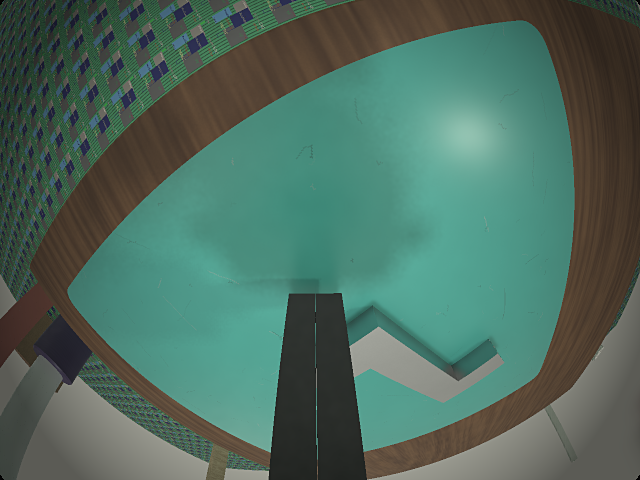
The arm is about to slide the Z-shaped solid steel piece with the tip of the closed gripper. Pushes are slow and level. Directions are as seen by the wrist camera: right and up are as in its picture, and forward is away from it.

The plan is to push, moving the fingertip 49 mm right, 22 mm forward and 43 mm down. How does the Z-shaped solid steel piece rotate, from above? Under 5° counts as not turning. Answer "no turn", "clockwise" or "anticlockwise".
no turn

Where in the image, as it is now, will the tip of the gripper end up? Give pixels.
[394, 357]
